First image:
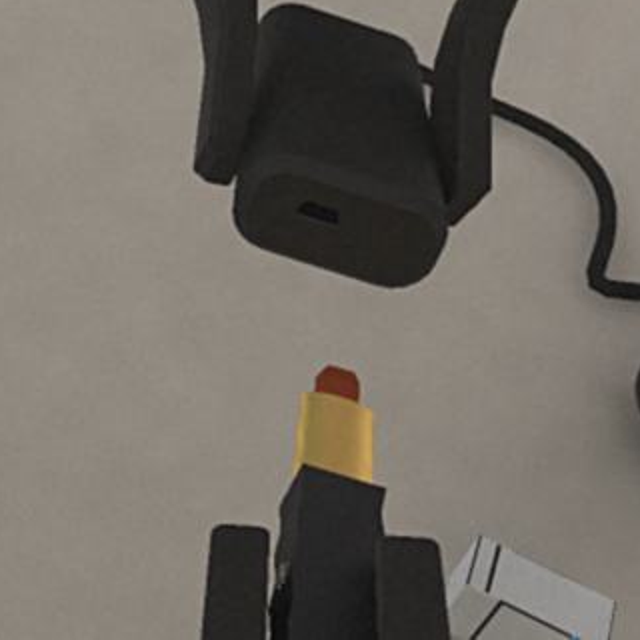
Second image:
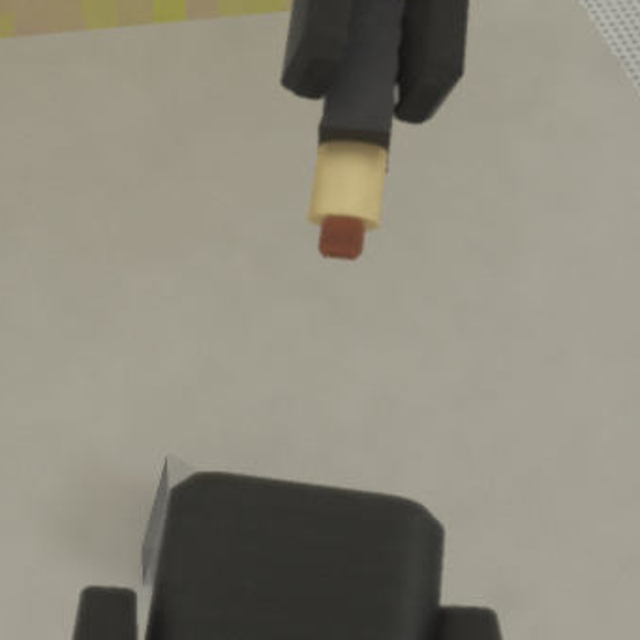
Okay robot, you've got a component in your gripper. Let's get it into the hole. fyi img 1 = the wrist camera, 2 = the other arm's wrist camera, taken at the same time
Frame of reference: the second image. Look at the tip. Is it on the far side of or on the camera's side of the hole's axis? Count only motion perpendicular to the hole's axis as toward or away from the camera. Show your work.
The second image: tip at [339, 255], hole at [339, 499]
The first image: tip at [340, 371], hole at [319, 213]
Let g be the gap along the axis, d the offset away from the second image's camera, and s the offset to the right in the second image
s ≈ -2.8 mm
In the second image it looks 26.1 mm out along the axis: 0.96 g - 0.27 d = 26.1
In the first image it looks 16.5 mm out along the axis: 0.5 g + 0.82 d - 0.27 s = 16.5
Solving: g = 27.8 mm, d = 2.2 mm
Final answer: far side

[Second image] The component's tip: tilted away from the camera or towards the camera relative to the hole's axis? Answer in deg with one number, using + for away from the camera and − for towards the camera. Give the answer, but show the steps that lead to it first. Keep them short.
Tip at [339, 255]
30 mm back along its center line: [364, 67]
If it were straight, that would be at [365, 35]
The difference has a component of 28.6 px away from the camera
At about 4.87 px/mm, that's 28.6 / 4.87 = 5.9 mm
Its back end leans asin(5.9 / 30) = 11° that way, so its tip points towards the camera
Final answer: -11

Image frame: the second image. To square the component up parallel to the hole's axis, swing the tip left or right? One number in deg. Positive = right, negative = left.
0
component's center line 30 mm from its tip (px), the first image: [322, 632]
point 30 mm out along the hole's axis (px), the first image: [320, 361]
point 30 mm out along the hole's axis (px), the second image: [368, 231]
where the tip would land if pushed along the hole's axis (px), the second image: [309, 501]
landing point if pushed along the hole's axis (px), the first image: [335, 234]

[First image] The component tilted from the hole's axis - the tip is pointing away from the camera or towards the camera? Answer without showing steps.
towards

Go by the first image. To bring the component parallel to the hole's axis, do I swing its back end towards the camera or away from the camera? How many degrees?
towards, 11°
